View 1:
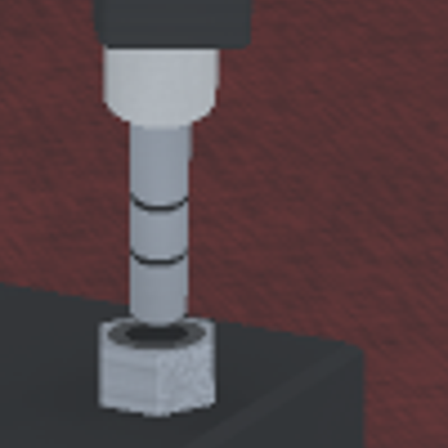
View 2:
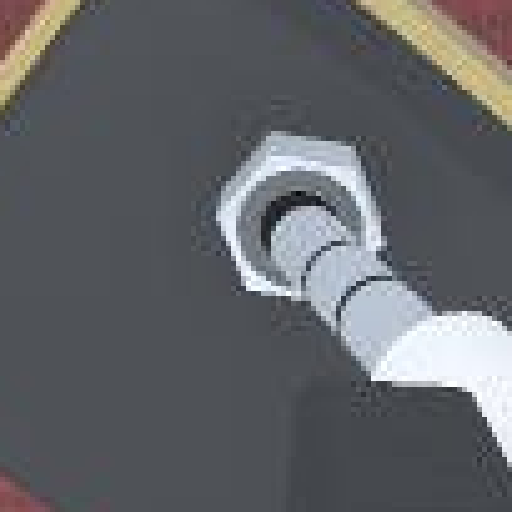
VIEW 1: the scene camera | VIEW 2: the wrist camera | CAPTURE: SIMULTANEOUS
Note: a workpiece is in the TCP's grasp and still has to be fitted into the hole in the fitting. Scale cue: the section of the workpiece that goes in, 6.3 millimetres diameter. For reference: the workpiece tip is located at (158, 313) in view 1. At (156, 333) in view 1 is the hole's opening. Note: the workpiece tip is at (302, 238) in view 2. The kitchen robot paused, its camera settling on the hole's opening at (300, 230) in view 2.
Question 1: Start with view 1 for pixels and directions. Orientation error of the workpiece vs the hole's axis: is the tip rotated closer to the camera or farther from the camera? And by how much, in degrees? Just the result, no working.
Farther, 20°

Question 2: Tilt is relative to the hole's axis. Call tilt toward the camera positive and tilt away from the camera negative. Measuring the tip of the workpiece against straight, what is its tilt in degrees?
-20°

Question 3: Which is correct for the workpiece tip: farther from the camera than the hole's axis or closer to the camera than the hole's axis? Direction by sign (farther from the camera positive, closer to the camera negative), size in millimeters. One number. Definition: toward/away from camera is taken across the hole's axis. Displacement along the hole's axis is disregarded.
0
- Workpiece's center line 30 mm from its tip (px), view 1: (160, 95)
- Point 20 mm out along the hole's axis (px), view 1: (154, 162)
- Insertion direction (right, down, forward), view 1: [-0.03, 0.96, 0.29]
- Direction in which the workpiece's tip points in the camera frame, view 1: [-0.09, 0.80, 0.59]
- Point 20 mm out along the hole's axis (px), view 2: (297, 317)
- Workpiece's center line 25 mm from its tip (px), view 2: (419, 362)
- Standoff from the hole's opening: 2 mm
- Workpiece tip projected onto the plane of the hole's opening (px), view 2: (303, 228)
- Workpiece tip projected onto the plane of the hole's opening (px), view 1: (158, 334)

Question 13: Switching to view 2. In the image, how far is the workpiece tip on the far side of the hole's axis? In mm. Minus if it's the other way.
0
